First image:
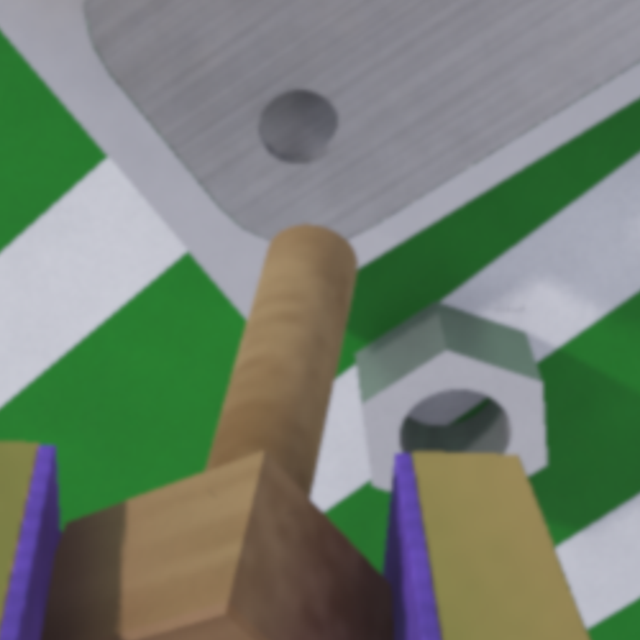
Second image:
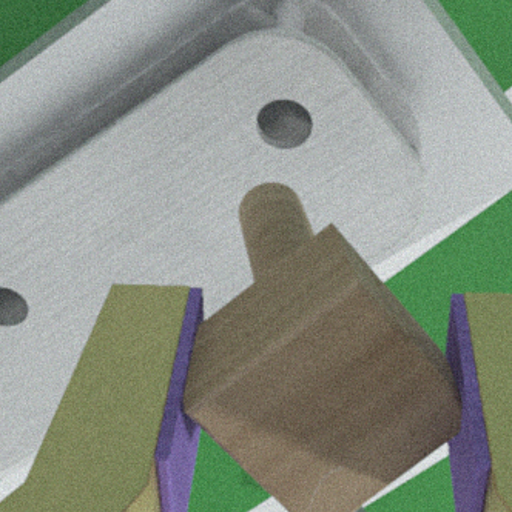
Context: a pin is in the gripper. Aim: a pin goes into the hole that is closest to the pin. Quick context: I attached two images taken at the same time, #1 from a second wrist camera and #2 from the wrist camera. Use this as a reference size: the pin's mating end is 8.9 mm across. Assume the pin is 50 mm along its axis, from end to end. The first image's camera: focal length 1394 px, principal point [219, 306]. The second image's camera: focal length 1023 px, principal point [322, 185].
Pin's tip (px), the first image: [312, 260]
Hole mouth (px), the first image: [299, 127]
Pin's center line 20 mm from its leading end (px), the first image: [276, 409]
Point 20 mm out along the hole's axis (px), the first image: [305, 208]
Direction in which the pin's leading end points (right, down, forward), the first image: [0.20, -0.66, 0.72]
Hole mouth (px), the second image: [284, 124]
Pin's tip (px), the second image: [270, 212]
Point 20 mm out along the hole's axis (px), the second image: [277, 191]
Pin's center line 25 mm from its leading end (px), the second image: [297, 294]
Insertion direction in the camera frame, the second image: [0.02, -0.53, 0.85]
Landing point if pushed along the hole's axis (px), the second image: [281, 116]
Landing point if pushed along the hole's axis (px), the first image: [302, 140]
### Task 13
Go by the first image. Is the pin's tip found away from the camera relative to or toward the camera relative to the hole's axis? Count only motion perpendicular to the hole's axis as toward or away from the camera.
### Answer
Away
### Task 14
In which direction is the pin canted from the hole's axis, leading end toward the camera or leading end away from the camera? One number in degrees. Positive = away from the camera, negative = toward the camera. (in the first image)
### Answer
-10
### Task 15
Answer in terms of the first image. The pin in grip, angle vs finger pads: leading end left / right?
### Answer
Right
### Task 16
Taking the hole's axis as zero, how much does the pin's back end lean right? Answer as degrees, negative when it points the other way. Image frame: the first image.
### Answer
-12
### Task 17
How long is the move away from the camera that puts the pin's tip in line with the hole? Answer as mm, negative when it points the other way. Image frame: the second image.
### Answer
1.5
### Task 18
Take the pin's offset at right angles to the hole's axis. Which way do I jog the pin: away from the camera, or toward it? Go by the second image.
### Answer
away
